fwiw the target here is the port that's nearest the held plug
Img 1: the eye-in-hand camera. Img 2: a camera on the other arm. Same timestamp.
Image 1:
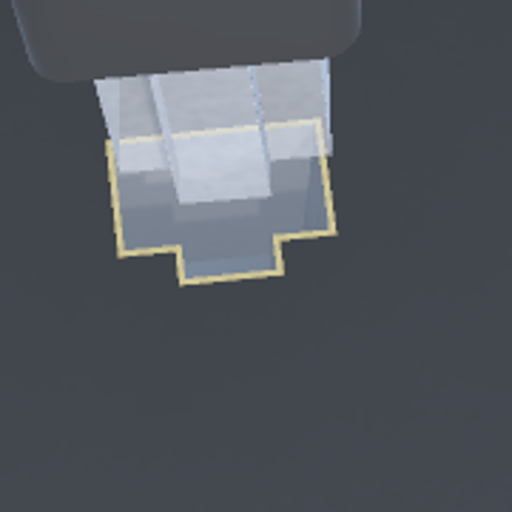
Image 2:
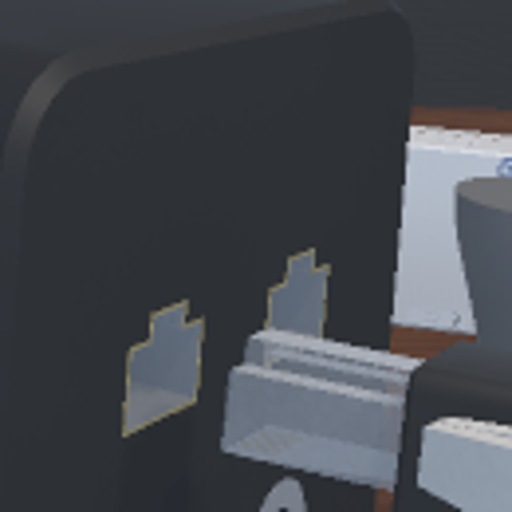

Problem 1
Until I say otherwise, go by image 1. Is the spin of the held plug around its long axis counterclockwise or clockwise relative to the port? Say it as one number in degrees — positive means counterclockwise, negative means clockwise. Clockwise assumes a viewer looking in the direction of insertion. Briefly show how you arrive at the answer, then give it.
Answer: Across its tip, its midline runs from (120, 121) to (330, 103)
Matched to the port, that would run from (120, 131) to (329, 94)
So it's rolled about 6° clockwise
Final answer: -6
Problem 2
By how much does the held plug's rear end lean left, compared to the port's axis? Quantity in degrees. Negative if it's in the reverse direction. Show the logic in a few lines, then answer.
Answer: Tip at (224, 112)
10 mm back along its center line: (204, 10)
If it were straight, that would be at (230, 6)
The difference has a component of 25.2 px left
At about 19.46 px/mm, that's 25.2 / 19.46 = 1.3 mm
Its rear end leans asin(1.3 / 10) = 7° that way, so its tip points right
Final answer: 7
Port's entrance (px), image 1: (220, 187)
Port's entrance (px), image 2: (163, 375)
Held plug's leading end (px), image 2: (247, 397)
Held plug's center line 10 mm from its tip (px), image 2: (363, 423)
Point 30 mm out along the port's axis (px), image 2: (498, 466)
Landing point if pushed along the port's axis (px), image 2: (163, 374)
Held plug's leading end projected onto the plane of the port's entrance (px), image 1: (220, 188)
